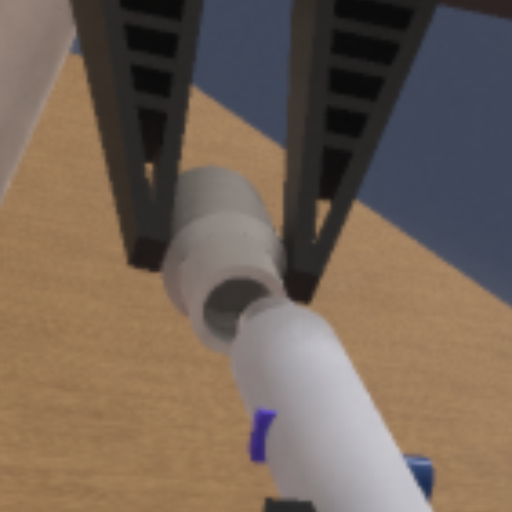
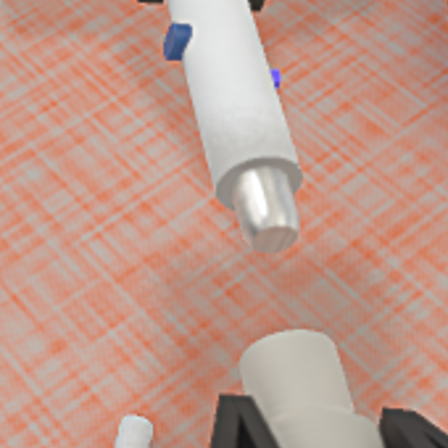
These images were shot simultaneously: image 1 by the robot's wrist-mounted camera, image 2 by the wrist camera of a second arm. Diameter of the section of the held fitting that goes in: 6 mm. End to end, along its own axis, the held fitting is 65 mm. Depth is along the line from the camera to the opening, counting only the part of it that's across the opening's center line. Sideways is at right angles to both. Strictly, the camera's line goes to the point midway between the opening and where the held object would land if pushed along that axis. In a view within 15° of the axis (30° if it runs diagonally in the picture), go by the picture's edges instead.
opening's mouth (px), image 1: (239, 310)
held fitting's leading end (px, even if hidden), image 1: (268, 322)
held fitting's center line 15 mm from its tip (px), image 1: (305, 400)
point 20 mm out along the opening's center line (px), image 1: (275, 414)
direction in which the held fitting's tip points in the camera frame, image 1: [-0.05, -0.29, 0.95]
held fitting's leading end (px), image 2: (274, 239)
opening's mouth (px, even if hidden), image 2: (287, 357)
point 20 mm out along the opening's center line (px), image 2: (245, 197)
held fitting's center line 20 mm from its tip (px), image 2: (232, 93)
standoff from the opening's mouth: 11 mm
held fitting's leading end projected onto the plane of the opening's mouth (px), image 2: (300, 333)
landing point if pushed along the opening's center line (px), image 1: (248, 270)
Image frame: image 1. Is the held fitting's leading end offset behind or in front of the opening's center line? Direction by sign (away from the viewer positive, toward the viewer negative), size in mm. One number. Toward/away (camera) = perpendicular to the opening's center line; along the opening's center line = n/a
-4
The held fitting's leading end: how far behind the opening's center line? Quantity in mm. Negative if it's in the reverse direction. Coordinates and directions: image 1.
-4
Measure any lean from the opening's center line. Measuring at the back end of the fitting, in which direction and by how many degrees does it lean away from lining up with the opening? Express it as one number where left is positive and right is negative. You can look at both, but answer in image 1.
-2°
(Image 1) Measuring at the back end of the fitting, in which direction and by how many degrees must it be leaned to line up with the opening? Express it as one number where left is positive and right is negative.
+2°
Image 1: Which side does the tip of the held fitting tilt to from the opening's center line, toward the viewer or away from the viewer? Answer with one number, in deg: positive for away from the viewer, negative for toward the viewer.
1
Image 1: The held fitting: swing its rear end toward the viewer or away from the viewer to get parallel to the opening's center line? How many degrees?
1° away
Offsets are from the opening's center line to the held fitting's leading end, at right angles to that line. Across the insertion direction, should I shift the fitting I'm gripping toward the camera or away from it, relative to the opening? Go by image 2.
I should shift it away from the camera.
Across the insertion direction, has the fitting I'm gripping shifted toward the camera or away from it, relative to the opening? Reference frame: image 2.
It has shifted toward the camera.
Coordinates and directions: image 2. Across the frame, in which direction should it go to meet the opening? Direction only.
left
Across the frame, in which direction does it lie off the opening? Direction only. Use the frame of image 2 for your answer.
right
